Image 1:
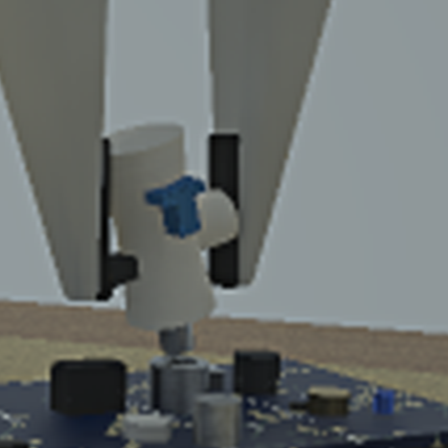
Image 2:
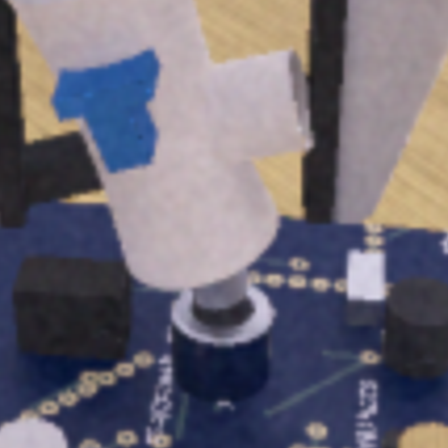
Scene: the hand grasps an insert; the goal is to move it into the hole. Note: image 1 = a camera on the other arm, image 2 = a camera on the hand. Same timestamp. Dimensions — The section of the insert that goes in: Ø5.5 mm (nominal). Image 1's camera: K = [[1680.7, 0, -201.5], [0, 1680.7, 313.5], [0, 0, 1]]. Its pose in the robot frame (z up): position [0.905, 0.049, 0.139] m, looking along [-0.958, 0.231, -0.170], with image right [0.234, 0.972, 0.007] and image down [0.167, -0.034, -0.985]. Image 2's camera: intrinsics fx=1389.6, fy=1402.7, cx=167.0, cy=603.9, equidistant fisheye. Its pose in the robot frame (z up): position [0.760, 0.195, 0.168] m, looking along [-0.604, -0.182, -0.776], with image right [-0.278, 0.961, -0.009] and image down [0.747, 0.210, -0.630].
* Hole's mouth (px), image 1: [179, 360]
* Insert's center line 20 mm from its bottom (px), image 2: [154, 116]
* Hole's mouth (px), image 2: [222, 307]
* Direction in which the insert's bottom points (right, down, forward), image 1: [0.25, 0.91, 0.32]
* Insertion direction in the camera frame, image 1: [-0.01, 0.99, 0.17]
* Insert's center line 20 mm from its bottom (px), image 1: [155, 234]
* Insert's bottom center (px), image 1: [178, 349]
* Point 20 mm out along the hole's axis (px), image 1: [184, 237]
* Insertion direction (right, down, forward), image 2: [0.01, 0.63, 0.78]
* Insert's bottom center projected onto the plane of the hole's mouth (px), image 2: [222, 306]
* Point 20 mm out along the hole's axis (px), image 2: [226, 124]
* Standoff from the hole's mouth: 1.8 mm
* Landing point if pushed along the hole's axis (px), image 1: [178, 360]
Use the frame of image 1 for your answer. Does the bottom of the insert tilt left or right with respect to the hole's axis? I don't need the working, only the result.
Right
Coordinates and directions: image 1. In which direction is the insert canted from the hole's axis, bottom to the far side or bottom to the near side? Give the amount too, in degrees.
Far side, 13°
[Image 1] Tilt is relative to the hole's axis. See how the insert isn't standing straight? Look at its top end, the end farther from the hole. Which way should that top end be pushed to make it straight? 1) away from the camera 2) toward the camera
1
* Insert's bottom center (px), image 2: [222, 290]
